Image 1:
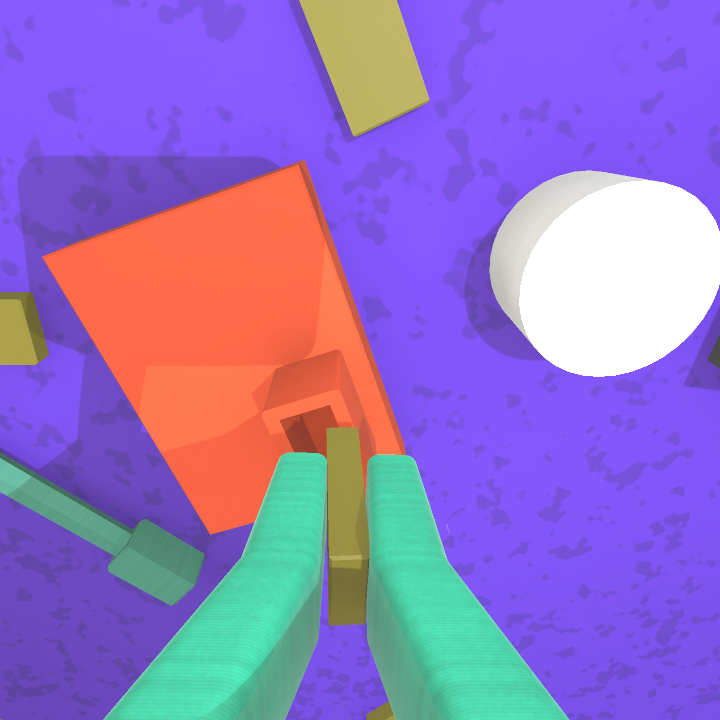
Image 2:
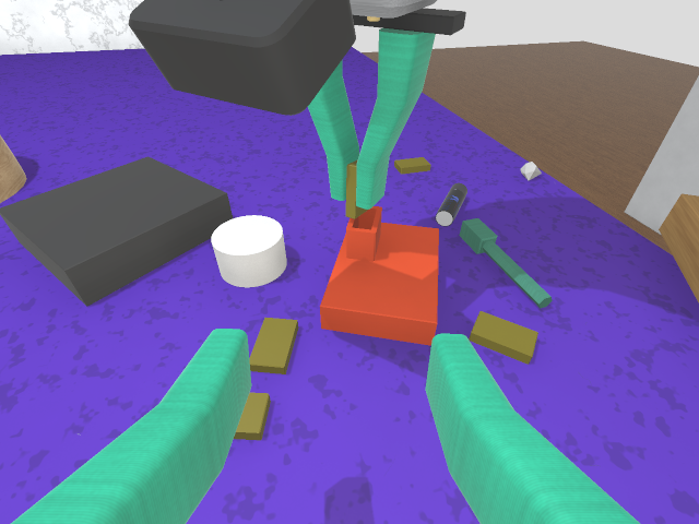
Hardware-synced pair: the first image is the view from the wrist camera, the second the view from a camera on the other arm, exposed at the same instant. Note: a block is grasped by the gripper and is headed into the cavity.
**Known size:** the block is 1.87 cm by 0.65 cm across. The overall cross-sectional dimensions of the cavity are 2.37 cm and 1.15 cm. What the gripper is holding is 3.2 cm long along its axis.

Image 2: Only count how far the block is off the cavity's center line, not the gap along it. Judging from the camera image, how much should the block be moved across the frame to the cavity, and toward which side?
4.1 mm toward the right
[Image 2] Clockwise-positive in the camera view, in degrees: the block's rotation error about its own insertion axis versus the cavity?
20.1°
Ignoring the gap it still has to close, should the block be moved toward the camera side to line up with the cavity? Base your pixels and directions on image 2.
Yes
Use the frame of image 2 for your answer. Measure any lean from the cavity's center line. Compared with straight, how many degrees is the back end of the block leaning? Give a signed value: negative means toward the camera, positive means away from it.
+7.7°
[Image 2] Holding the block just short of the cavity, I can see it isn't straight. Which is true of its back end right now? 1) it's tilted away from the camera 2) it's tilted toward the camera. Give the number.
1
